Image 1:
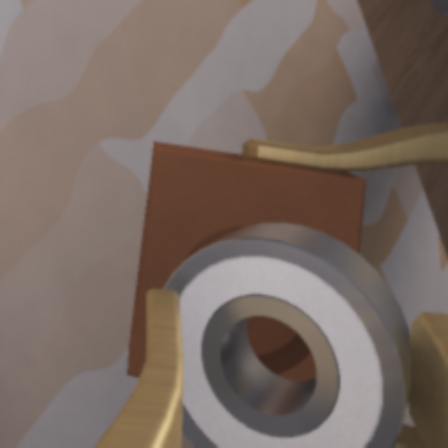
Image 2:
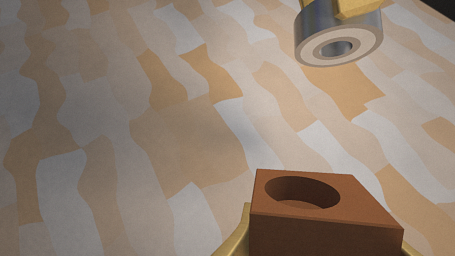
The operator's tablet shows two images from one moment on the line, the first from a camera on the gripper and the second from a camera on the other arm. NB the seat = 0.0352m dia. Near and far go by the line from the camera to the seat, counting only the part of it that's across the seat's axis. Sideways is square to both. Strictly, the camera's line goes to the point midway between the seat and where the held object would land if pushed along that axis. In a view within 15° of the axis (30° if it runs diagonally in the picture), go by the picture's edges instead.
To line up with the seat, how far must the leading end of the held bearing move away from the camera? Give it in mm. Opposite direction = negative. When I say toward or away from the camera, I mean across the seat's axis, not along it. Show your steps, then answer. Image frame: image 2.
Image 2: leading end at [335, 49], seat at [300, 190]
Image 1: leading end at [289, 336], seat at [249, 301]
Let g be the gap along the axis, d the offset away from image 2's camera, and s the offset to the right in image 2
s ≈ 10.8 mm
In image 2 it looks 62.1 mm out along the axis: 0.91 g + 0.42 d - 0.02 s = 62.1
In image 1 it looks 6.8 mm out along the axis: 0.27 g - 0.67 d - 0.69 s = 6.8
Solving: g = 66.0 mm, d = 5.3 mm
=> -5.3
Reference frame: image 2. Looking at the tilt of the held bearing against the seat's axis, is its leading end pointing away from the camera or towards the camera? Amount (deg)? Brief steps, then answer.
If it were straight, the held bearing would be seen about 98° from end-on
It's seen about 118° from end-on
Its back end leans 118 - 98 = 20° away from the camera, so its leading end points towards the camera
=> towards, 20°
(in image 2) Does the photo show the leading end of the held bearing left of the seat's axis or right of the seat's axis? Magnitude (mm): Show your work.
Leading end at [335, 49], seat at [300, 190]
Gap along the axis ≈ 66.1 mm
Pushed straight in, it lands at [324, 188]
Its miss has a component of 23.6 px right
Scale that way ≈ 2.19 px/mm
Offset = 23.6 / 2.19 = 10.8 mm
=> right, 10.8 mm
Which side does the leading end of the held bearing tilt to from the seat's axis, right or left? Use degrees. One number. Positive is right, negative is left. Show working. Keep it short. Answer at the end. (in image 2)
Leading end at [335, 49]
10 mm back along its center line: [334, 29]
If it were straight, that would be at [337, 25]
The difference has a component of 2.9 px left
At about 2.52 px/mm, that's 2.9 / 2.52 = 1.2 mm
Its back end leans asin(1.2 / 10) = 7° that way, so its leading end points right
=> +7
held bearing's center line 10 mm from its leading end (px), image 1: [275, 354]
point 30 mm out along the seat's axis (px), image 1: [268, 342]
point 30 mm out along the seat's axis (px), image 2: [304, 130]
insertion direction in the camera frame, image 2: [0.00, 0.98, 0.18]
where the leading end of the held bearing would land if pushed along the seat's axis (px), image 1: [239, 249]
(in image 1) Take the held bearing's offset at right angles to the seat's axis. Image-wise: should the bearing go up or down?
Down
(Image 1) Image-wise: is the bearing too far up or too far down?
Too far up
